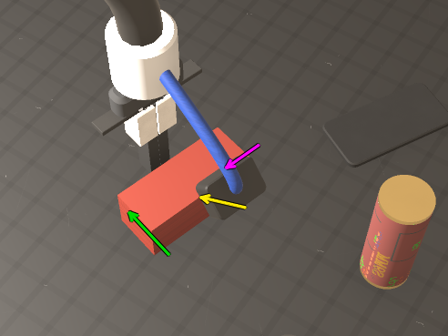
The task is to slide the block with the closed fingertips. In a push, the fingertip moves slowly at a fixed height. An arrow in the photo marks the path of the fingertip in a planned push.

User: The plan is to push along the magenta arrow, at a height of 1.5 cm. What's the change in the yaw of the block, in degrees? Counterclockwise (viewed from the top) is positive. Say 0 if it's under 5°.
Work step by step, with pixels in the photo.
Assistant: The push goes from (258, 145) to (226, 167).
In the photo, it goes mostly left.
The center of mass is at (186, 190). Projected to the push's height, it's at (186, 195).
The push's line passes through the center of mass.
Pushing left, through the center of mass, slides it with almost no turn.
Answer: 0
